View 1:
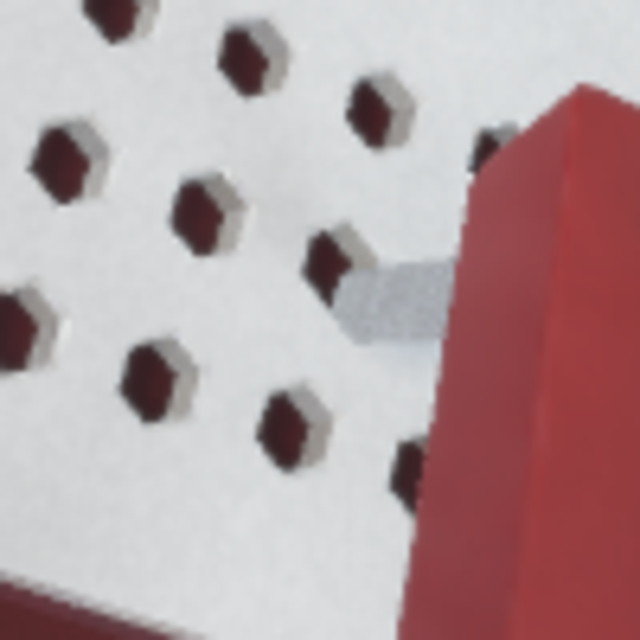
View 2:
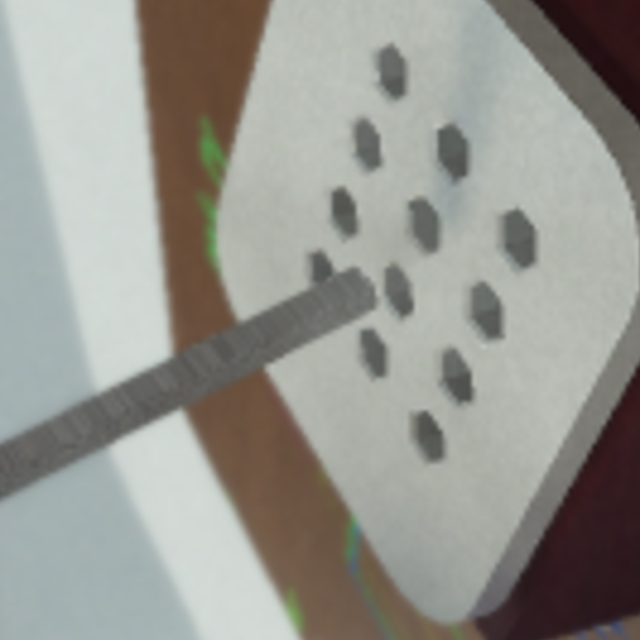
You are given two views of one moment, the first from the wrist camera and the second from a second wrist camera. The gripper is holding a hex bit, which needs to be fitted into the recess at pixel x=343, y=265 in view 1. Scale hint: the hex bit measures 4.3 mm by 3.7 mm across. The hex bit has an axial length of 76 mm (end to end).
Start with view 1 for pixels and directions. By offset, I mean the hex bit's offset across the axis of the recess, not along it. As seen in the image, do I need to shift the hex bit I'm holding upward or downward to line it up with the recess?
upward

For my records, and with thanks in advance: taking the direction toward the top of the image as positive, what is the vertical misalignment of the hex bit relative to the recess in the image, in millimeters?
-2 mm

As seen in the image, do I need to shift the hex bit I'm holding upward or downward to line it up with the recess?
upward

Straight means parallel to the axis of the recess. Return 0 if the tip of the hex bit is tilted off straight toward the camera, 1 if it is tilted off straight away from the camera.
1

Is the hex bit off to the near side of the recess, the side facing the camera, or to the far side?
near

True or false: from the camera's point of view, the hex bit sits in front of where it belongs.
True
